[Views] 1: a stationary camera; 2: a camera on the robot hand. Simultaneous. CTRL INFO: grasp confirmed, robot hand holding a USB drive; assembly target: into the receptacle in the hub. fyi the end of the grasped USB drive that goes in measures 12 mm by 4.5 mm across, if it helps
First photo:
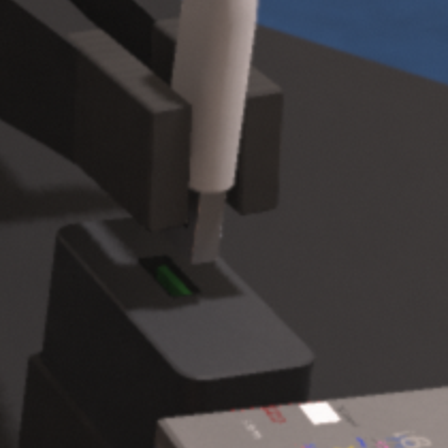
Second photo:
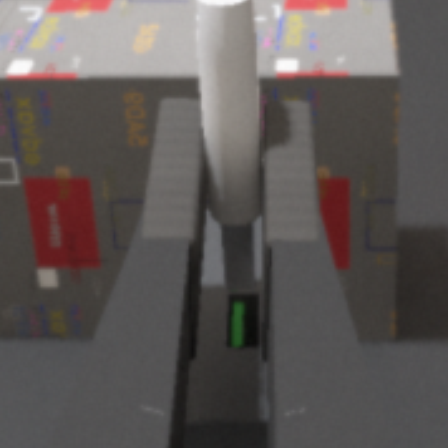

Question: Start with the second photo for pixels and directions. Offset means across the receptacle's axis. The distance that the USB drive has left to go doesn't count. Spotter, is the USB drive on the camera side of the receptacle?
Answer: No
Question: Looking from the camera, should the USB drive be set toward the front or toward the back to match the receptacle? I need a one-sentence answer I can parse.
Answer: It should be set toward the front.
